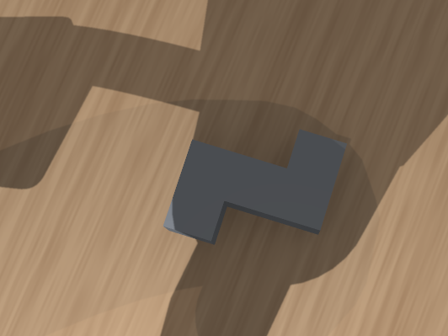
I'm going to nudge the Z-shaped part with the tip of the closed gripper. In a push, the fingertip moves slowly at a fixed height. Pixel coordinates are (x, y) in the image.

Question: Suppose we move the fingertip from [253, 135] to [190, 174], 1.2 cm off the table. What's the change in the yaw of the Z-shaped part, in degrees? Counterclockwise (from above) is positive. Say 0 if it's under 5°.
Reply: 25
